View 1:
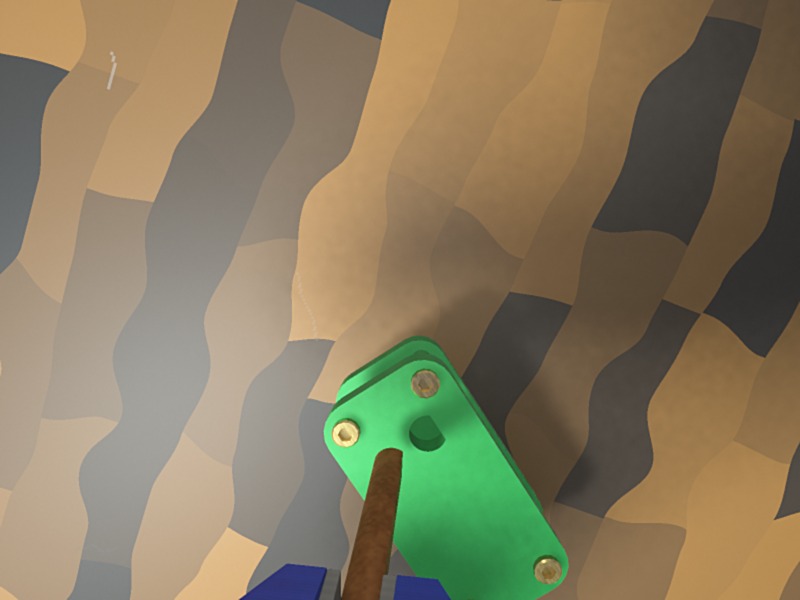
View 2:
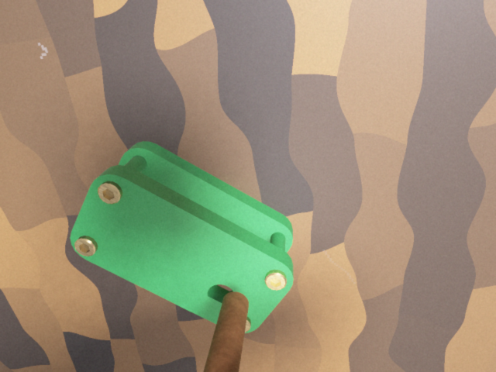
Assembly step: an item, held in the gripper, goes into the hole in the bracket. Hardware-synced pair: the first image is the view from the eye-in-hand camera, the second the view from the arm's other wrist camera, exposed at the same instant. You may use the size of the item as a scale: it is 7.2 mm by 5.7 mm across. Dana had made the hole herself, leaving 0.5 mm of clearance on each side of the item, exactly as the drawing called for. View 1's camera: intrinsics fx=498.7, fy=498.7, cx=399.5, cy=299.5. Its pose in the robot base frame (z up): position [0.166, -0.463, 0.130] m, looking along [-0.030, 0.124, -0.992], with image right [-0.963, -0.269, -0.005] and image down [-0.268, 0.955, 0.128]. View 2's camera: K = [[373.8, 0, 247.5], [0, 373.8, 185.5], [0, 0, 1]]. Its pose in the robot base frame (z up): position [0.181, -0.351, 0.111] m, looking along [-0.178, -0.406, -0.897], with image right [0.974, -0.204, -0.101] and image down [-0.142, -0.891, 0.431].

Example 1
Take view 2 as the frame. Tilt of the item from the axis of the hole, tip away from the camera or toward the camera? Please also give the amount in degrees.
away, 10°

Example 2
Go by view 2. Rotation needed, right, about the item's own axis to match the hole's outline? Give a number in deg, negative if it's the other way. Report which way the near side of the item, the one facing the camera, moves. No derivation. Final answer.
-35

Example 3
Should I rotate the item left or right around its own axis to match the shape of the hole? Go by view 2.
left

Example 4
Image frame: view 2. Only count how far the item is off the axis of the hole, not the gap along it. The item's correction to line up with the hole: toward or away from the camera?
Away

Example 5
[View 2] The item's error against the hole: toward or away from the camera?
Toward

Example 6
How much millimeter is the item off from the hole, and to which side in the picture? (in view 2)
4 mm to the right

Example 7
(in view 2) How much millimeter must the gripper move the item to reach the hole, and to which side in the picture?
4 mm to the left
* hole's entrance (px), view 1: [427, 433]
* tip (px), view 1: [392, 463]
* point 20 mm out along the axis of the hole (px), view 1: [433, 478]
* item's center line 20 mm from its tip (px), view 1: [379, 535]
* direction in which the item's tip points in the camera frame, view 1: [0.09, -0.27, 0.96]
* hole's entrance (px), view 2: [221, 295]
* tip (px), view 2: [235, 303]
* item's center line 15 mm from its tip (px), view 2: [227, 341]
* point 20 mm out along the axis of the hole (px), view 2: [207, 351]
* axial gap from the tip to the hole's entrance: 9 mm
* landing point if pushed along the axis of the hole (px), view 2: [239, 281]
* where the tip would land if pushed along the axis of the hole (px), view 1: [393, 444]

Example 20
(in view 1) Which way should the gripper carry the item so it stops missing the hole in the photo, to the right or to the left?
It should carry it to the right.
